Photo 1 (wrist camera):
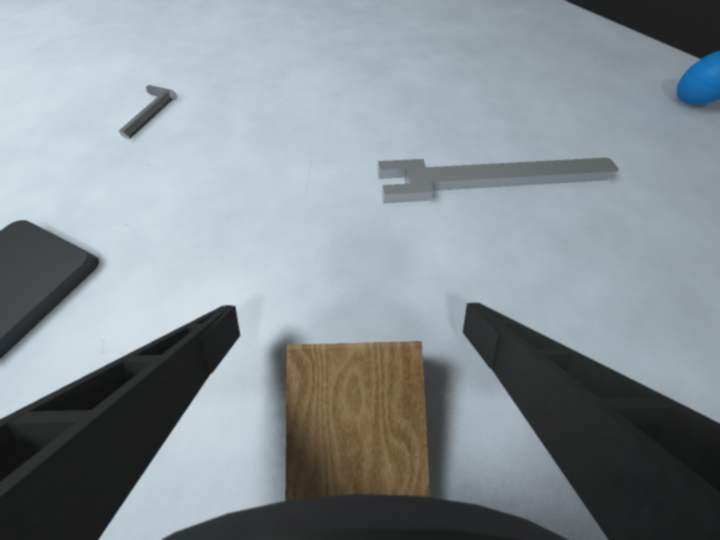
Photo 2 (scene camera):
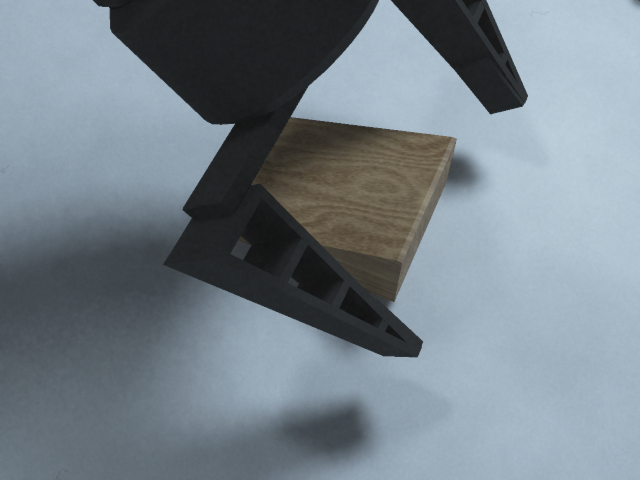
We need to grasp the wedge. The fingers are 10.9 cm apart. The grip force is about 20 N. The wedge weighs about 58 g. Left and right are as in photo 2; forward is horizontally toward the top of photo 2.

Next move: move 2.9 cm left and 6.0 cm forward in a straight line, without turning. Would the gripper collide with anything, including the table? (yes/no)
yes
